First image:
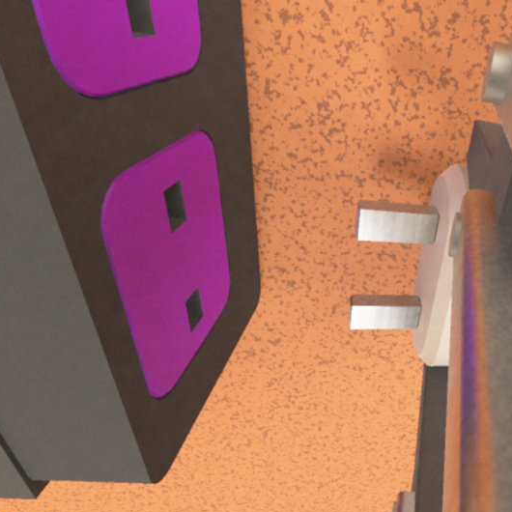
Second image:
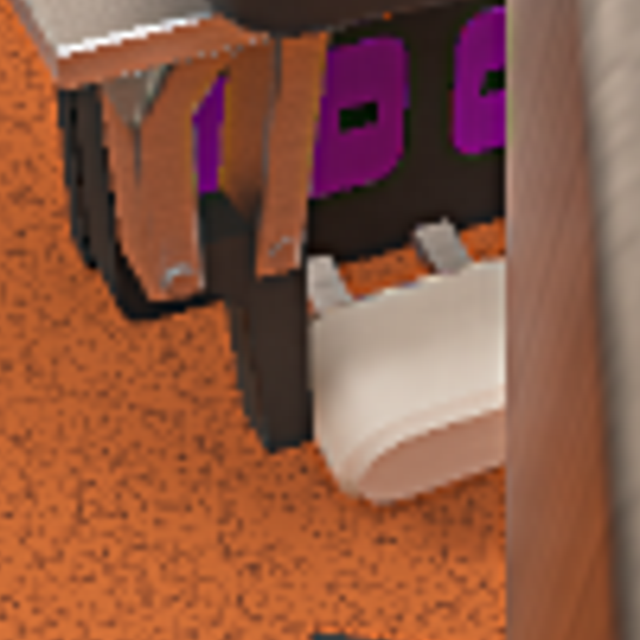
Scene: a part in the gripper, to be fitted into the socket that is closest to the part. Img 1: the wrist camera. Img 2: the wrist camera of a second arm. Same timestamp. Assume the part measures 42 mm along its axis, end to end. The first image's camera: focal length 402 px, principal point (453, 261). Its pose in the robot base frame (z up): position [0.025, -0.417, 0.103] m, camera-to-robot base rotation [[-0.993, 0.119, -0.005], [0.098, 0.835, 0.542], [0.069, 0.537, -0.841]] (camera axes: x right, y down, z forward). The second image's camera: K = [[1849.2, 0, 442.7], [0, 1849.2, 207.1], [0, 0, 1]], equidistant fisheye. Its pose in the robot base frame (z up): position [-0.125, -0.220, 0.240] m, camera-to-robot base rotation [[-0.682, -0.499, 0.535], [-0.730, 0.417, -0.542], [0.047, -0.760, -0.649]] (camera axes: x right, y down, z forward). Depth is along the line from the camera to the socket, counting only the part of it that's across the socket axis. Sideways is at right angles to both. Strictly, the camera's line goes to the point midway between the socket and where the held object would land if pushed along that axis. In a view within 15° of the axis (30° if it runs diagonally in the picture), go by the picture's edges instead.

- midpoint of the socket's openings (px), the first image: (186, 262)
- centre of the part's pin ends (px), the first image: (352, 268)
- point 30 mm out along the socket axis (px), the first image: (356, 281)
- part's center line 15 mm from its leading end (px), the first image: (426, 271)
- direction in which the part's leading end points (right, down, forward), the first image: [-0.96, -0.04, -0.29]
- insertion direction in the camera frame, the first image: [-0.98, -0.13, -0.16]
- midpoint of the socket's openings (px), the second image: (300, 131)
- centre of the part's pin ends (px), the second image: (369, 247)
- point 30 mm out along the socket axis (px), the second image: (371, 235)
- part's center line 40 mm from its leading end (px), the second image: (474, 432)
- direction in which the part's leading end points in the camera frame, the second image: [-0.43, -0.71, 0.56]
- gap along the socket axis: 28.7 mm
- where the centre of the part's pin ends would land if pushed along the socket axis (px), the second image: (301, 148)
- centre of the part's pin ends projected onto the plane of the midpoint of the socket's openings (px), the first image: (196, 250)

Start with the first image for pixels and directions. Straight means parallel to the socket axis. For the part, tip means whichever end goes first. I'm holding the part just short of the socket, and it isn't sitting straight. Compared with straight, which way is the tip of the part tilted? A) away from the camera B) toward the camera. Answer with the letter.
B

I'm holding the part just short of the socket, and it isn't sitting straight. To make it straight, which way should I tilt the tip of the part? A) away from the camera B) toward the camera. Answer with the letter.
A

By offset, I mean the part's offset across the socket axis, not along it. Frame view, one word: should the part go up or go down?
down

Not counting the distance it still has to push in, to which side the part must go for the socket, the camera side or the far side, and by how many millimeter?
To the camera side, 3.1 mm.

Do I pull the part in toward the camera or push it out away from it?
Pull it in toward the camera, 3.1 mm.

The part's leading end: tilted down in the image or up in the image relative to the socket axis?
down

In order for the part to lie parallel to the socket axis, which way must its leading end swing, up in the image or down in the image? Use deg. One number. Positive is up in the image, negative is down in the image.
4.9
